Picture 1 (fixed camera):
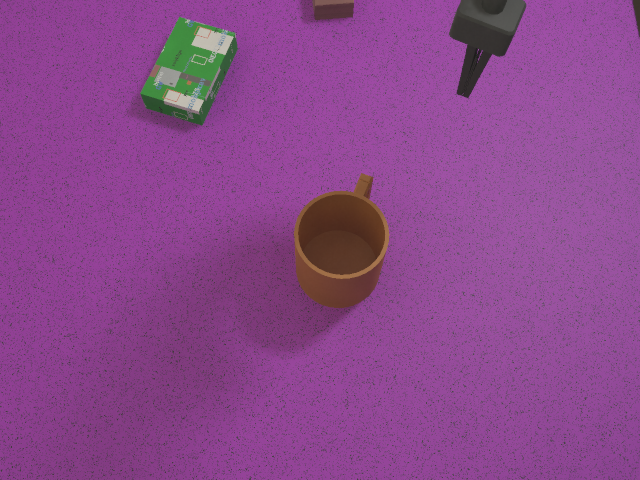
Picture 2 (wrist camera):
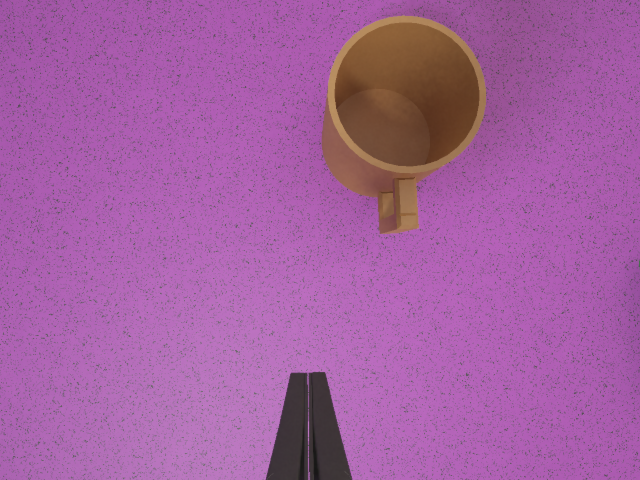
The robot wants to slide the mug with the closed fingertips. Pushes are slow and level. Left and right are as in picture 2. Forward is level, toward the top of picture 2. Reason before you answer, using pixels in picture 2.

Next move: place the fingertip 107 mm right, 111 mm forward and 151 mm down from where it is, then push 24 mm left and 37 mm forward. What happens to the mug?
Center of mass: (388, 134)
Path: (460, 157) to (426, 104)
Looking along the push, its line passes 42 mm right of the center of mass.
Pushing on the right turns it counterclockwise.
Answer: It slides, and turns counterclockwise by about 30° (seen from above).
